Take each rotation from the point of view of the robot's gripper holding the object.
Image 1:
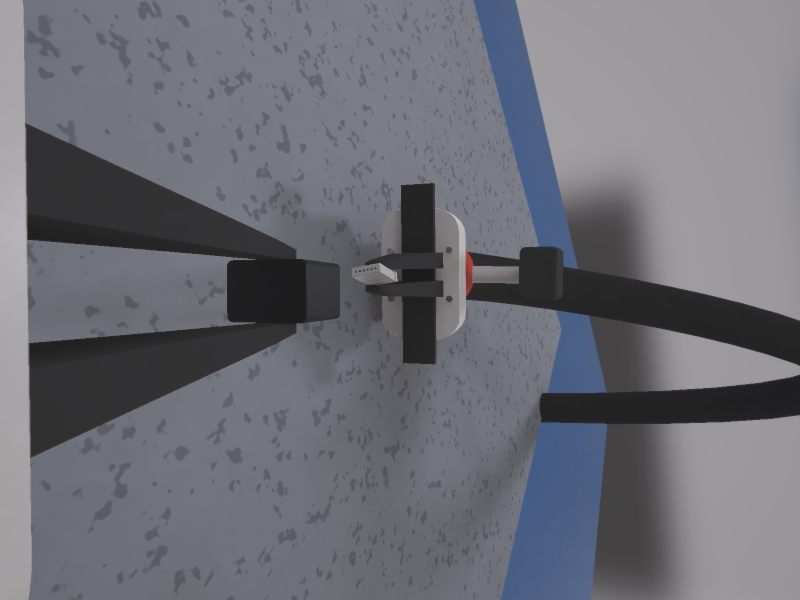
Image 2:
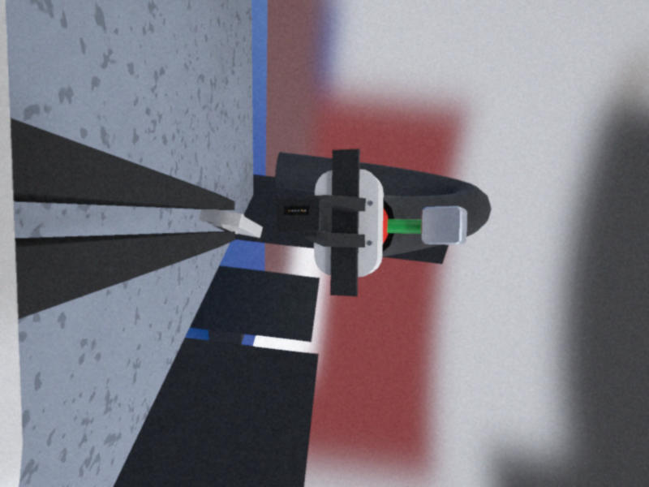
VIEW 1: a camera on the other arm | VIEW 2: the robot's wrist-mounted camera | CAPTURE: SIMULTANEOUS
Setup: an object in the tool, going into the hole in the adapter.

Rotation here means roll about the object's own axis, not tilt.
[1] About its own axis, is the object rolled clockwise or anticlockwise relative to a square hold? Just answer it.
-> clockwise

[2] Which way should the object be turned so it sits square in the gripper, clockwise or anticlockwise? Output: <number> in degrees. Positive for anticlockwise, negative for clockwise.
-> 9
